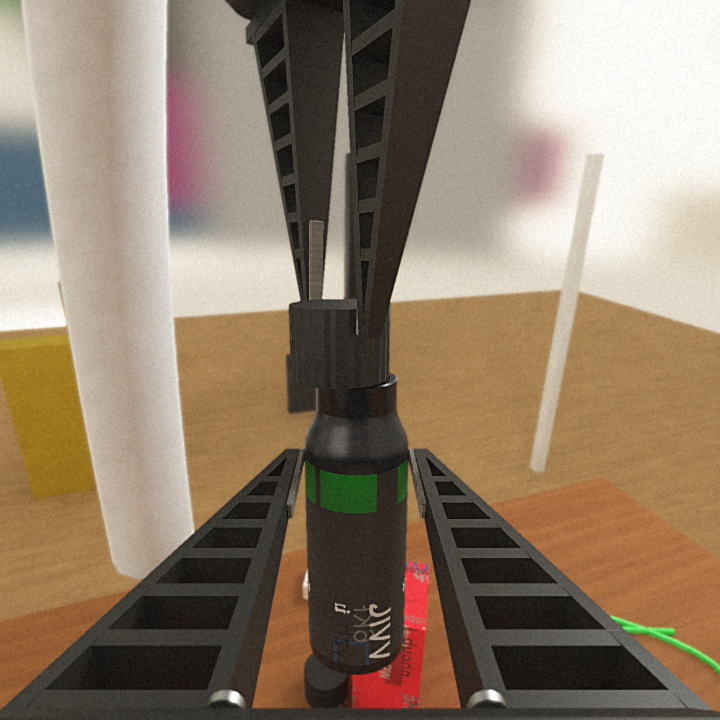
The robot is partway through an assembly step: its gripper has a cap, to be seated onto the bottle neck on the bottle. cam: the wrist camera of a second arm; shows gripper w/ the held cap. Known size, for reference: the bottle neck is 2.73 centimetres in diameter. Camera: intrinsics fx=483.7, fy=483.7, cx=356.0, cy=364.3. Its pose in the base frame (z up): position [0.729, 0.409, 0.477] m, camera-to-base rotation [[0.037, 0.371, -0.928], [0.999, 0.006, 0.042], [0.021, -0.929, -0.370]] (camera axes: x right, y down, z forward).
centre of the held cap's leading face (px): x=340, y=375
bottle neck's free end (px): x=356, y=376
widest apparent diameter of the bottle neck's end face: 78 px
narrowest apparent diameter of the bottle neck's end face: 20 px
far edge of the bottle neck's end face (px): x=355, y=367
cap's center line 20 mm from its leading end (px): x=339, y=314
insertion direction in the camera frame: [0.00, 0.97, 0.23]
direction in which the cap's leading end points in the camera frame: [0.00, 0.97, 0.23]
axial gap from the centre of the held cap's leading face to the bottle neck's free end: 1.1 mm
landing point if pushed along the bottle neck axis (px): x=340, y=378
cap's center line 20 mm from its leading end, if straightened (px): x=339, y=314

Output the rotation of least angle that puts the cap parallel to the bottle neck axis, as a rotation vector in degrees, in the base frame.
[0, 0, 0]

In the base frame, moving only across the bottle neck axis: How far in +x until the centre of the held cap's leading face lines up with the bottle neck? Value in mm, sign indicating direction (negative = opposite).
-2.8

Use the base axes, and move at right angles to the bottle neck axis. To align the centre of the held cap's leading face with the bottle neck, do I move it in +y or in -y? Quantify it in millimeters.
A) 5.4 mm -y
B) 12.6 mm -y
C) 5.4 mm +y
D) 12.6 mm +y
C

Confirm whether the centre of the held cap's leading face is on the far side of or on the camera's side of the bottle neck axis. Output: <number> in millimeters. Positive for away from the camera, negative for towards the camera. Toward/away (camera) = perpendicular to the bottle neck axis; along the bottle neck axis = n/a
-2.9

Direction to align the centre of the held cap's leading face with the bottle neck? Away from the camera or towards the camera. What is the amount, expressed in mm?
away, 2.9 mm

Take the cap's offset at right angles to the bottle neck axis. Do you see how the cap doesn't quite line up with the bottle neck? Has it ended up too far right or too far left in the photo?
It's ended up too far left.

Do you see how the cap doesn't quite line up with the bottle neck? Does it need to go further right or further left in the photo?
It needs to go further right.

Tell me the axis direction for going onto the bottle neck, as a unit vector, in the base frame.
[0.15, 0.02, -0.99]

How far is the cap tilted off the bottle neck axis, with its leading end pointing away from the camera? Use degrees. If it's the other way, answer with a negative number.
0

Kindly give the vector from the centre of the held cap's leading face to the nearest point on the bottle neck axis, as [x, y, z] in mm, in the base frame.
[-2.8, 5.4, -0.3]
